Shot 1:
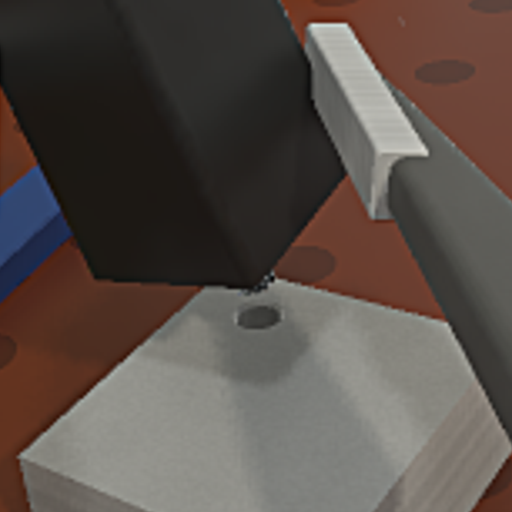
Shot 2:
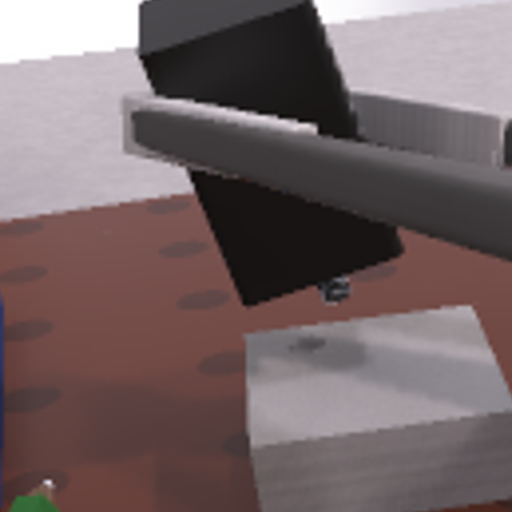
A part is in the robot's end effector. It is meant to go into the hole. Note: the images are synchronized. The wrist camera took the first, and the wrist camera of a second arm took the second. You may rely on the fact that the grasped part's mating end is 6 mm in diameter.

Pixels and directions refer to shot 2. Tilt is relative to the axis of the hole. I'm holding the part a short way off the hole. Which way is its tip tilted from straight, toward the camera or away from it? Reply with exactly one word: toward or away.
away
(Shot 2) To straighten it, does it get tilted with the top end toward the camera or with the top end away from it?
Top away
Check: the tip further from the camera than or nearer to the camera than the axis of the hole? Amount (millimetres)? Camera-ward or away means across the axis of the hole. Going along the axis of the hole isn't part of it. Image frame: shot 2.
nearer, 8.6 mm
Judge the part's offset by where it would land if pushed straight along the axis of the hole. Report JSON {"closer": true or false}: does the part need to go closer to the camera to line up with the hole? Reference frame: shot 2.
{"closer": false}
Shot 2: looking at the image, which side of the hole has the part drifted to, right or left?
right
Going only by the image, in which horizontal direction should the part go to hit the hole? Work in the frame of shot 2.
Leftward
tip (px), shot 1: (256, 283)
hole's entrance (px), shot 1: (258, 314)
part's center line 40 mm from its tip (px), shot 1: (141, 49)
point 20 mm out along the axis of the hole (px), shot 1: (239, 201)
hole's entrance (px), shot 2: (306, 344)
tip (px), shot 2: (337, 296)
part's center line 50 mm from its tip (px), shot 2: (240, 51)
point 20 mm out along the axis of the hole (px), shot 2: (291, 249)
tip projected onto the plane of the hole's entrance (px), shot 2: (345, 355)
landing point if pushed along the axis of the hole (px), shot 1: (269, 356)
